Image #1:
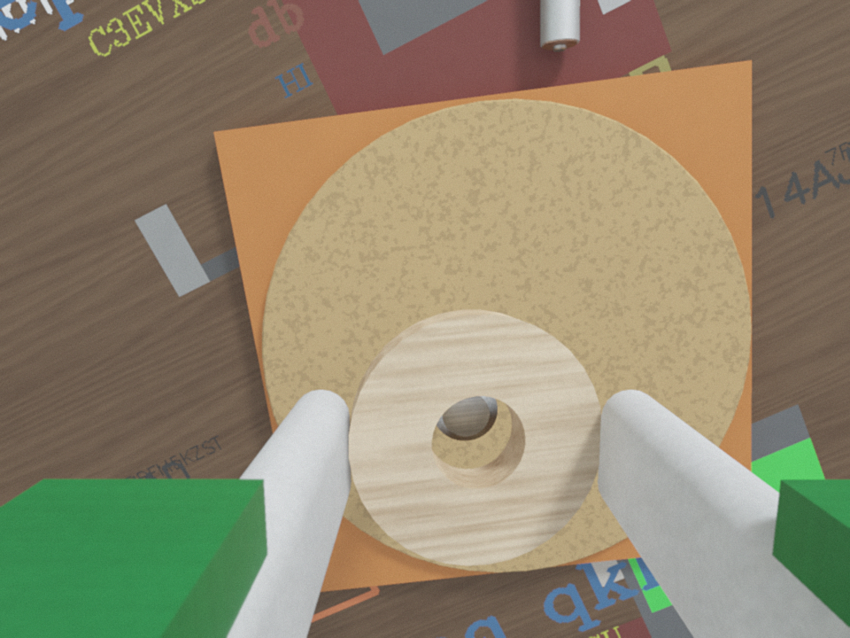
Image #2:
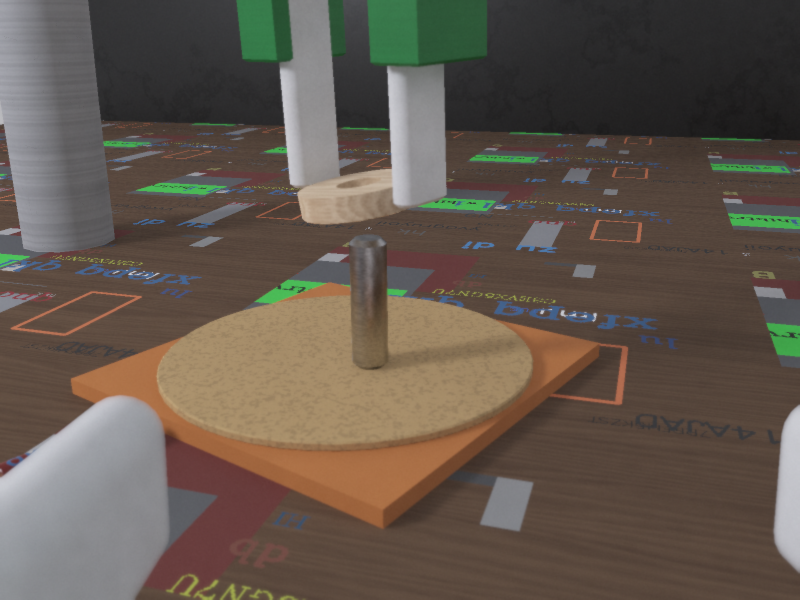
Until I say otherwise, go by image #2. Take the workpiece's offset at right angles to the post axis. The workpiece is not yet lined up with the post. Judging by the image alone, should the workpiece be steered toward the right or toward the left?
Toward the right
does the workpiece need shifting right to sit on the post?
yes
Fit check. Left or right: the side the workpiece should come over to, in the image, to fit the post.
Right
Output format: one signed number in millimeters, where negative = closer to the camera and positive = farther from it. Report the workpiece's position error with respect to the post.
-1.7
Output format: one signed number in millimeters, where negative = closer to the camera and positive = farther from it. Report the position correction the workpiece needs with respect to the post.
1.7
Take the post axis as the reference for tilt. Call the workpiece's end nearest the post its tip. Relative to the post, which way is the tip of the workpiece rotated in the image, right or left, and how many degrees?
Right, 9 degrees
